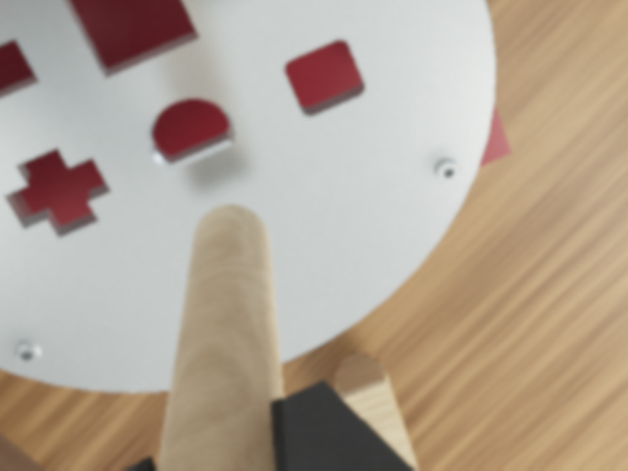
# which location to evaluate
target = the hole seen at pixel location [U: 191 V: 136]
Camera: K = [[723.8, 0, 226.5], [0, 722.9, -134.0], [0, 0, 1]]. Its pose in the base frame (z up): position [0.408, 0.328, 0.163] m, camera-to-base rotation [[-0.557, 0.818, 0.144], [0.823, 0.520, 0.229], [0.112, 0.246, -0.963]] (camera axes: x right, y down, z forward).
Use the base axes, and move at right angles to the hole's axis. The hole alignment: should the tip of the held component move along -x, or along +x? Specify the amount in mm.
11 mm -x
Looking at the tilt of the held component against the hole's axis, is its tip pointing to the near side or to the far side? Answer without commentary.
Far side
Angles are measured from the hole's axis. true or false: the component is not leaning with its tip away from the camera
false
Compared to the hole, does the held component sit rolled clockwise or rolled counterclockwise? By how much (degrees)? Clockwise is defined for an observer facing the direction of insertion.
1 degree counterclockwise
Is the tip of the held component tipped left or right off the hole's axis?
Right
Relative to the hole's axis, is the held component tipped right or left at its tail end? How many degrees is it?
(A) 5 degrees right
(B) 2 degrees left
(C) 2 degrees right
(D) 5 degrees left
D
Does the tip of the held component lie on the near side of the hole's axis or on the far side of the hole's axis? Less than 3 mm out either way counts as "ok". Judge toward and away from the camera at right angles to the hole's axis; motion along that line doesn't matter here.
Far side
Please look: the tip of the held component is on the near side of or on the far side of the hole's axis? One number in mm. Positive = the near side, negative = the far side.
-19
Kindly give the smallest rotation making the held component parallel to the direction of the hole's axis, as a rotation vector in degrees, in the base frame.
[-16, 11, 0]
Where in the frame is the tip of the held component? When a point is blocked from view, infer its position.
(231, 242)
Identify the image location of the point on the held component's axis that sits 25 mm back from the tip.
(229, 308)
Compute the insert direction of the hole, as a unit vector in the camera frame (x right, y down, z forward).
[-0.11, -0.25, 0.96]
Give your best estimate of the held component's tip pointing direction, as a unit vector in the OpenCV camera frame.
[0.02, 0.07, 1.00]
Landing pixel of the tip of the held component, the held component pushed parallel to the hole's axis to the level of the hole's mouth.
(225, 207)
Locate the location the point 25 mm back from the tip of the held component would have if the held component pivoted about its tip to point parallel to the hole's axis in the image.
(248, 350)
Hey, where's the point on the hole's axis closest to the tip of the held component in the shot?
(194, 166)
